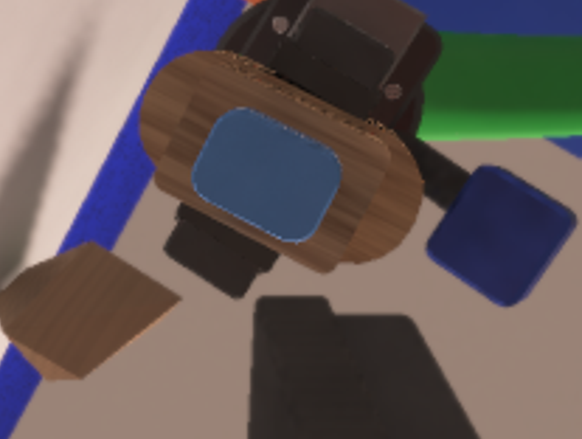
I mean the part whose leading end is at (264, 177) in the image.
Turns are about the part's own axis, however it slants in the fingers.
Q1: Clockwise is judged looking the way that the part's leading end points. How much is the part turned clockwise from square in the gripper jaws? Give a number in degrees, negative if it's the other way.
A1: 5
